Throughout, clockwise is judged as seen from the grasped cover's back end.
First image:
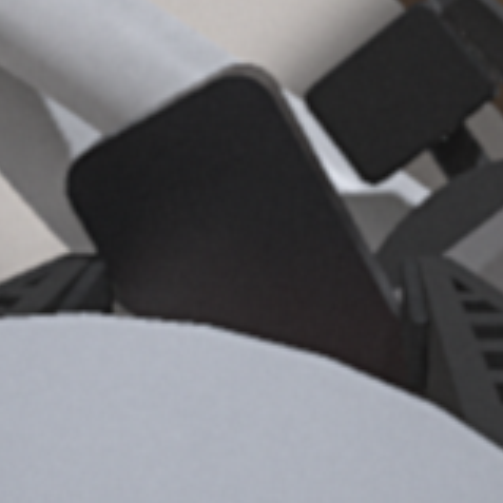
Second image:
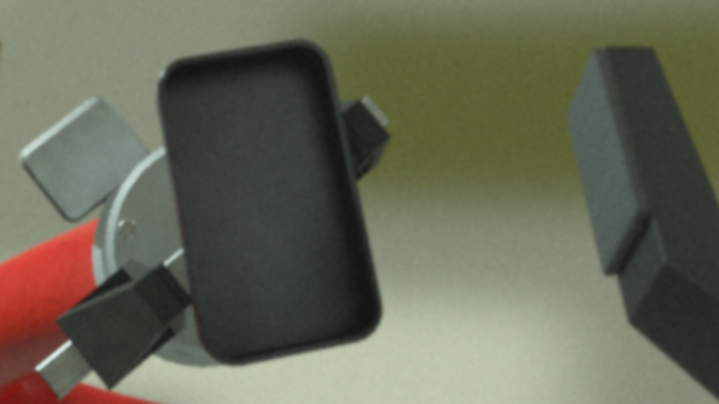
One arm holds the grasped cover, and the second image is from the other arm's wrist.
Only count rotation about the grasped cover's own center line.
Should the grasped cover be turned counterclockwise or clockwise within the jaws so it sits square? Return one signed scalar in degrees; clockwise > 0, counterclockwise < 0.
29
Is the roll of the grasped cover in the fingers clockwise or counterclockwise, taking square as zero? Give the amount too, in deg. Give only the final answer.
29° counterclockwise
